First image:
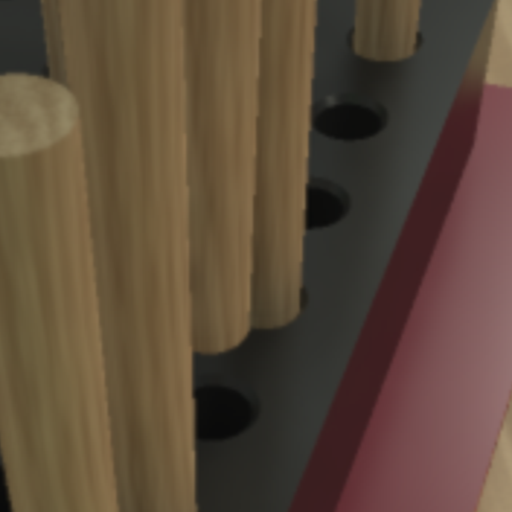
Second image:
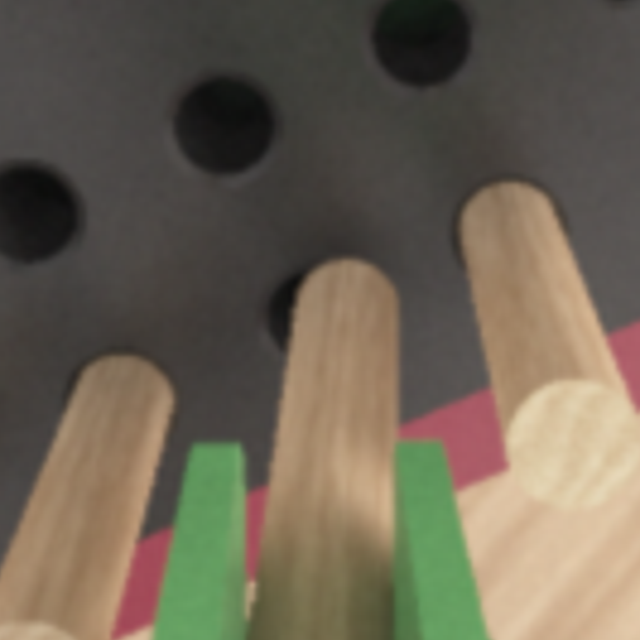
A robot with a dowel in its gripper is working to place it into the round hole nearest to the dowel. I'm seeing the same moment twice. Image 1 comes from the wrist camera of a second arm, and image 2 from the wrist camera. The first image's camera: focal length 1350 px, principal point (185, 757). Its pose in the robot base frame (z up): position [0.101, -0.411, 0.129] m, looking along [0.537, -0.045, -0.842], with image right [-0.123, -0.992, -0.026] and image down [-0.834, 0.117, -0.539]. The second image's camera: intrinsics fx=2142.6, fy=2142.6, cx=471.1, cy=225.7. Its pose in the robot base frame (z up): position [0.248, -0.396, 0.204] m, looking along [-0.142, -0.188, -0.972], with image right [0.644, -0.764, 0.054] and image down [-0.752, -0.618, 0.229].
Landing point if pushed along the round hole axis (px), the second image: (347, 285)
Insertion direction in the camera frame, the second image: [-0.05, -0.23, 0.97]
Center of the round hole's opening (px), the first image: (212, 406)
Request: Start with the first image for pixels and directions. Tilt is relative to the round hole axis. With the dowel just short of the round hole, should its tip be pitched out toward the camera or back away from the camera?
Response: Out toward the camera
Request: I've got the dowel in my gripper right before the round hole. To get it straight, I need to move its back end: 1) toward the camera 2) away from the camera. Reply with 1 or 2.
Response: 2
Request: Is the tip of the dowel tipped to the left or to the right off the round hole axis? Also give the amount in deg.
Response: Left, 0.8°
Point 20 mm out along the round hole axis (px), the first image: (210, 242)
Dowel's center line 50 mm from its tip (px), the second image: (326, 568)
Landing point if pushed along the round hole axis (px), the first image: (209, 380)
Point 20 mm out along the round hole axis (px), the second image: (310, 391)
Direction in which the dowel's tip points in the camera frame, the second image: [-0.03, -0.27, 0.96]
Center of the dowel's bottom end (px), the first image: (209, 325)
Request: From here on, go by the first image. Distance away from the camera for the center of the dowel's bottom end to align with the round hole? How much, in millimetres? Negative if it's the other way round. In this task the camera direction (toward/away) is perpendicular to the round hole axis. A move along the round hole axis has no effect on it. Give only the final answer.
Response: -4
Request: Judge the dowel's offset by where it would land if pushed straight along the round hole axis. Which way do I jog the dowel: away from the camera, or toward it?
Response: toward
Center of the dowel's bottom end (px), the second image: (347, 308)
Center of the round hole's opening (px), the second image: (315, 319)
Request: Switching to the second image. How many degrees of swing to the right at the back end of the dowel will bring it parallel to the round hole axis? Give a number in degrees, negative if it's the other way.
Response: +1.2
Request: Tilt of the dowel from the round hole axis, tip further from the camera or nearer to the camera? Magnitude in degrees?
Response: Nearer, 2.3°
